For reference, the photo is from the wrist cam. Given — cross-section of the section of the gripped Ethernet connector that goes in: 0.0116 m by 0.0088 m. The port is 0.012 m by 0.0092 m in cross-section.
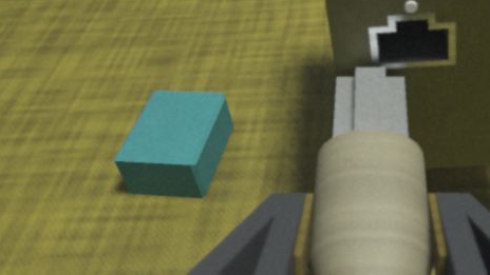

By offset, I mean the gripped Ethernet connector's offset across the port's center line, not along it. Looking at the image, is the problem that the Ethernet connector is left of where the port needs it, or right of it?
It's left of it.
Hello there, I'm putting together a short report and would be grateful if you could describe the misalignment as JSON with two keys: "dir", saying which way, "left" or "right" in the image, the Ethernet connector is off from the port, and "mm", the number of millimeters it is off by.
{"dir": "left", "mm": 7.6}
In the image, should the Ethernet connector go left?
No
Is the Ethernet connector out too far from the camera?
Yes
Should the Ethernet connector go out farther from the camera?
No
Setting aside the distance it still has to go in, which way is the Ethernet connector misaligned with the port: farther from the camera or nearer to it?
Farther
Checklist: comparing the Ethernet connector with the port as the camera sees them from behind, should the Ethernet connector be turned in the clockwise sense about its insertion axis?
No
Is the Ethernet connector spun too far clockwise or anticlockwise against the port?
clockwise
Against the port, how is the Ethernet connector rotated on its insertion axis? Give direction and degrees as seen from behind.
Clockwise 5°
